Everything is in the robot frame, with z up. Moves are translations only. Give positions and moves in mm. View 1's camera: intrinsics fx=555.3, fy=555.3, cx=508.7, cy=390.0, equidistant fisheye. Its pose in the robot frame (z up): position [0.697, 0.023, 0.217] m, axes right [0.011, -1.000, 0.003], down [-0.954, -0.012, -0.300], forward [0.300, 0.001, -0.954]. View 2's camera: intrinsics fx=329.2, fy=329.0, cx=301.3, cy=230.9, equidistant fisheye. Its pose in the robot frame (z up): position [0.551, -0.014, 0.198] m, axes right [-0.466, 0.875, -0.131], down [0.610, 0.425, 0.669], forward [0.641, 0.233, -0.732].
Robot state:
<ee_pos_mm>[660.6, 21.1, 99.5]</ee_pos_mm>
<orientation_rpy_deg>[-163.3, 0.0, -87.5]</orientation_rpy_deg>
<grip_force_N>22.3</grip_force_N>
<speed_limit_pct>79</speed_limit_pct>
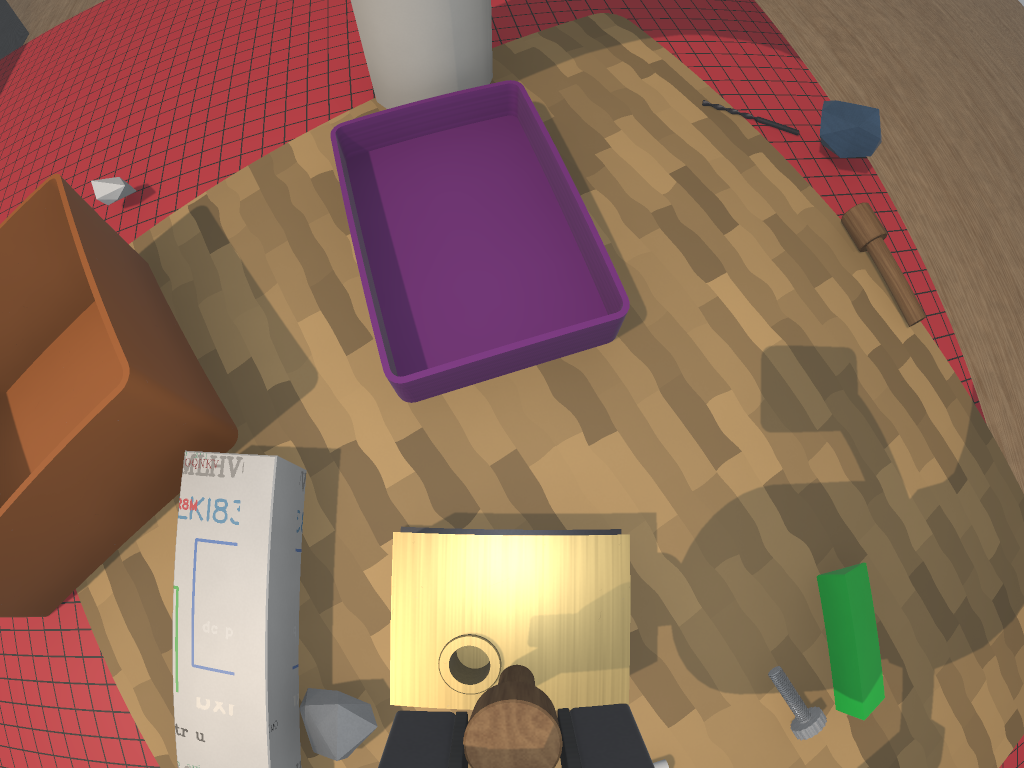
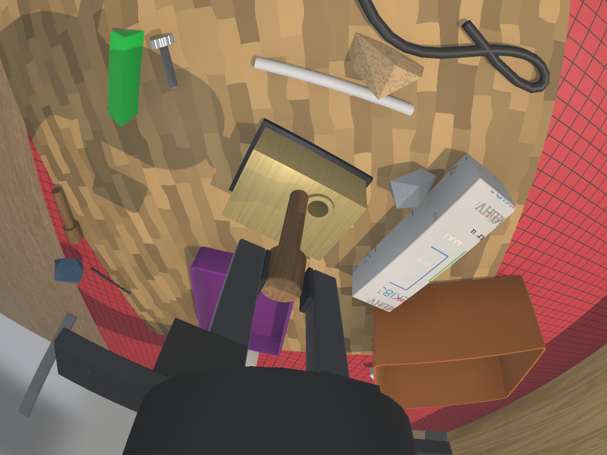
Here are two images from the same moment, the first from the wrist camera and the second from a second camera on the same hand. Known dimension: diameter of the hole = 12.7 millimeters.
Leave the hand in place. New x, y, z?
[660.6, 21.1, 99.5]
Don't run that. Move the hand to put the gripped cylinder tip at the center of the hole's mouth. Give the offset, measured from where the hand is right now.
[4.1, 14.3, -3.5]
